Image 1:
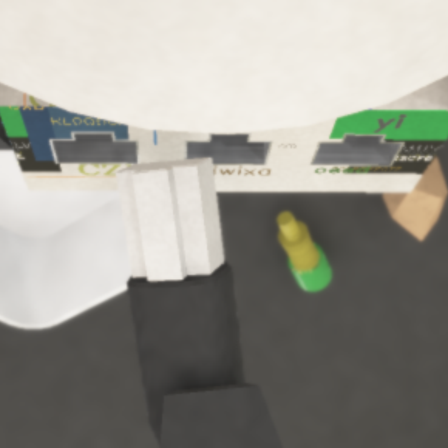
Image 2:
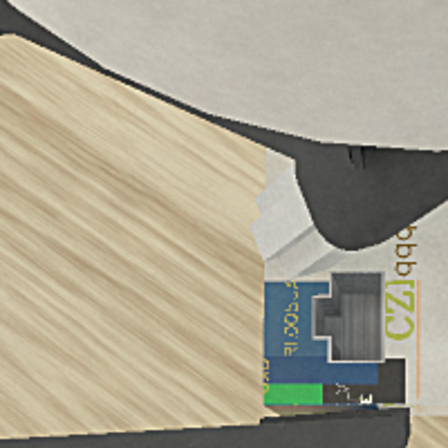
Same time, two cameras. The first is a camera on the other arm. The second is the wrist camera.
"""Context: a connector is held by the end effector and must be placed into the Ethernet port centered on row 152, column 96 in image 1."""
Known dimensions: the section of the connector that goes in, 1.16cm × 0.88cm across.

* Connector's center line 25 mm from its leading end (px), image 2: (385, 162)
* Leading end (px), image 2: (291, 234)

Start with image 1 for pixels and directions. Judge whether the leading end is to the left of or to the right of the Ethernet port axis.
Right

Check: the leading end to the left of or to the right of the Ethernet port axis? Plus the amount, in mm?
Right, 9.6 mm
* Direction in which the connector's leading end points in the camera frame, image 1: [-0.12, -0.94, -0.32]
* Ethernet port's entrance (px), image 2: (356, 317)

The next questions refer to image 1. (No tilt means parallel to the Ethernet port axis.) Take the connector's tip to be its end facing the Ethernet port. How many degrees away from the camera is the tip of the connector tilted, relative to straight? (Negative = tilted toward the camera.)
-33°

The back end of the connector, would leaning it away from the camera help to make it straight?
No
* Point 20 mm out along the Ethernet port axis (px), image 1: (93, 281)

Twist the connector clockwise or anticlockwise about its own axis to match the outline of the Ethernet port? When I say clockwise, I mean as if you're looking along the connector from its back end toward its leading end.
Clockwise
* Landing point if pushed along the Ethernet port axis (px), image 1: (164, 124)
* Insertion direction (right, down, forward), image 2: [0.03, 0.08, 1.00]

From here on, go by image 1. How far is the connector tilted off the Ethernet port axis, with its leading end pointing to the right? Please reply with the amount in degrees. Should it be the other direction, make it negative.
-9

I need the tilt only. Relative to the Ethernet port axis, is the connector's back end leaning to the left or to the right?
Right
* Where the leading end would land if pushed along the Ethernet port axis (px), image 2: (296, 244)
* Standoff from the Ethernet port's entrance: 5.9 mm
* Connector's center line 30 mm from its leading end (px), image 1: (192, 369)

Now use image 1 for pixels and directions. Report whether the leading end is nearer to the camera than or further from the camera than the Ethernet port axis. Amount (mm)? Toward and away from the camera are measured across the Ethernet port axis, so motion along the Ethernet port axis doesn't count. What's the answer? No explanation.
Nearer, 8.7 mm

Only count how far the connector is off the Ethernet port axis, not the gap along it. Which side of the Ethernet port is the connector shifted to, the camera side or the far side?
The camera side, 8.7 mm.
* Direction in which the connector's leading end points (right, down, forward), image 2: [-0.52, 0.20, 0.83]
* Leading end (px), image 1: (164, 164)
